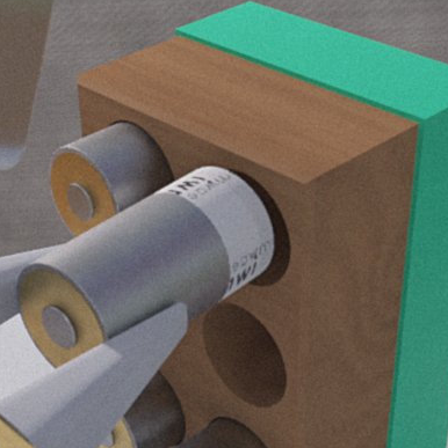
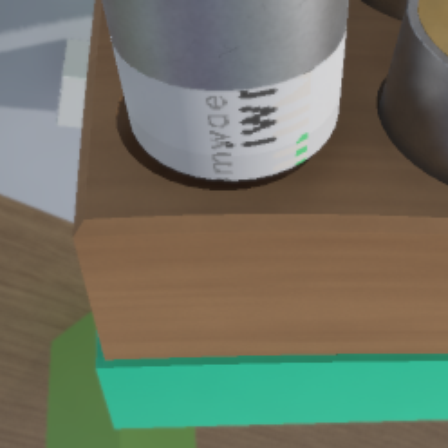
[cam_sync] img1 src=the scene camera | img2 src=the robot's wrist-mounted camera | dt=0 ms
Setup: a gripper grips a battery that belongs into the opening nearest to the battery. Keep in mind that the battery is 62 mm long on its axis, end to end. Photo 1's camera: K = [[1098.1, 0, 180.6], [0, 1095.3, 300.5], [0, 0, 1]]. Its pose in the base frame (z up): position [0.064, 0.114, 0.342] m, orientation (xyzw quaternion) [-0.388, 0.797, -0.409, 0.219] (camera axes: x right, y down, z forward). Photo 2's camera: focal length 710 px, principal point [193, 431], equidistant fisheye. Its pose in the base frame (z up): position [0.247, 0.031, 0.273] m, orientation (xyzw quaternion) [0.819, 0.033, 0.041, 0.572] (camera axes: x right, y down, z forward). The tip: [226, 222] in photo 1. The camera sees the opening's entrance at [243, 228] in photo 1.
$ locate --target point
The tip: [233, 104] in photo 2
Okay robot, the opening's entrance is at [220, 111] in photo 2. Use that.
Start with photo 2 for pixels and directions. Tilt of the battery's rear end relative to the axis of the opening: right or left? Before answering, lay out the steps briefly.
Tip at [233, 104]
10 mm back along its center line: [230, 56]
If it were straight, that would be at [236, 56]
The difference has a component of 5.8 px left
At about 6.82 px/mm, that's 5.8 / 6.82 = 0.9 mm
Its rear end leans asin(0.9 / 10) = 5° that way, so its tip points right
=> left

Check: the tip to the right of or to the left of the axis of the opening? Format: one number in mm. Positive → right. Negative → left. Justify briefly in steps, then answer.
Tip at [233, 104], opening at [220, 111]
Gap along the axis ≈ 4.8 mm
Pushed straight in, it lands at [232, 125]
Its miss has a component of 12.1 px right
Scale that way ≈ 6.1 px/mm
Offset = 12.1 / 6.1 = 2.0 mm
=> +2.0

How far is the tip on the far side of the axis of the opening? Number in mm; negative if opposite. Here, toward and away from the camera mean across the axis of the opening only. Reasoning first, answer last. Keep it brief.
Photo 2: tip at [233, 104], opening at [220, 111]
Photo 1: tip at [226, 222], opening at [243, 228]
Let g be the gap along the axis, d the offset away from photo 2's camera, and s the offset to the right in photo 2
s ≈ 2.0 mm
In photo 2 it looks 1.3 mm out along the axis: 0.72 g + 0.7 d - 0.01 s = 1.3
In photo 1 it looks -3.5 mm across the axis (down is positive): 0.7 d - 0.72 s = -3.5
Solving: g = 4.7 mm, d = -2.9 mm
=> -2.9

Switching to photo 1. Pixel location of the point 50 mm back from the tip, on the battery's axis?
[94, 305]

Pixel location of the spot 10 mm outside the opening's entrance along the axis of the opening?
[217, 242]

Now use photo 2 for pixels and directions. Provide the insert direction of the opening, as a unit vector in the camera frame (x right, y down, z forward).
[0.00, 0.34, 0.94]

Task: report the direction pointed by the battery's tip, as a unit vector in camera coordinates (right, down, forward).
[0.09, 0.34, 0.94]

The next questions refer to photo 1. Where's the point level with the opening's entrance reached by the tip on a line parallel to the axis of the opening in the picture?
[239, 216]
